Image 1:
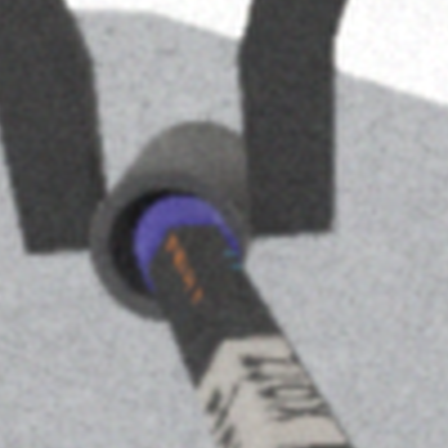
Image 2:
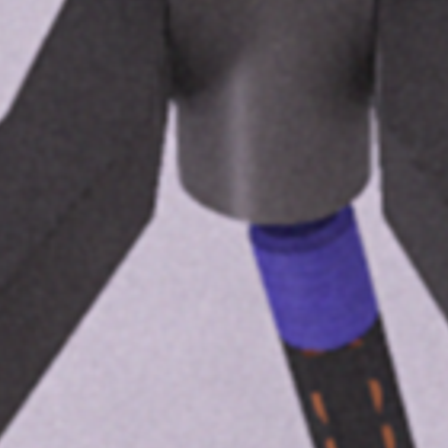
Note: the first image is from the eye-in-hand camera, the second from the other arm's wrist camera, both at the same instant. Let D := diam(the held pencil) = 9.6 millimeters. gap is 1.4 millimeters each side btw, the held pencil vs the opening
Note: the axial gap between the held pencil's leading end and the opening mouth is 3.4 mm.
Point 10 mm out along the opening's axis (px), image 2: (276, 263)
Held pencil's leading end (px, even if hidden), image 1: (181, 240)
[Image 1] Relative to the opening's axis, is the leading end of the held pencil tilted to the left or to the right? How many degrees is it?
Left, 12°
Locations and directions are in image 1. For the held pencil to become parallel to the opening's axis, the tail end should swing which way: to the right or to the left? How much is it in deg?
Left, 12°
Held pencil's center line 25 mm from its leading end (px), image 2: (355, 416)
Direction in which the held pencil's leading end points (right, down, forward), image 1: [-0.20, -0.11, 0.97]
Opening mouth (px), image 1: (166, 246)
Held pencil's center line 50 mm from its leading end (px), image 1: (241, 359)
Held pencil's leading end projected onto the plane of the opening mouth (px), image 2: (298, 180)
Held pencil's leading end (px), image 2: (298, 212)
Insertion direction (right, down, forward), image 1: [0.01, -0.12, 0.99]
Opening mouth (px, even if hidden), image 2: (274, 172)
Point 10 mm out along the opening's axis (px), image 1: (155, 267)
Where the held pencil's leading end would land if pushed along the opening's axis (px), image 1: (184, 233)
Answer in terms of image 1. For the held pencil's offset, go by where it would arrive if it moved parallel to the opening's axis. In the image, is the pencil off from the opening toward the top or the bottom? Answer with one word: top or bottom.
top
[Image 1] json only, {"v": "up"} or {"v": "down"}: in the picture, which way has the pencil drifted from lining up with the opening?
{"v": "up"}
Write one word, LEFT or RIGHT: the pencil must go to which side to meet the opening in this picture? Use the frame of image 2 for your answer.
LEFT
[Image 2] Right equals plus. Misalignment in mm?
2.0 mm
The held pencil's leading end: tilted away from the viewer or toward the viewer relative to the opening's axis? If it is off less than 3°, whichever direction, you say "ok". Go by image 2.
ok
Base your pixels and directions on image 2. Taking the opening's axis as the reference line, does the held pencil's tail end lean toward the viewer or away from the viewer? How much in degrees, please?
0°
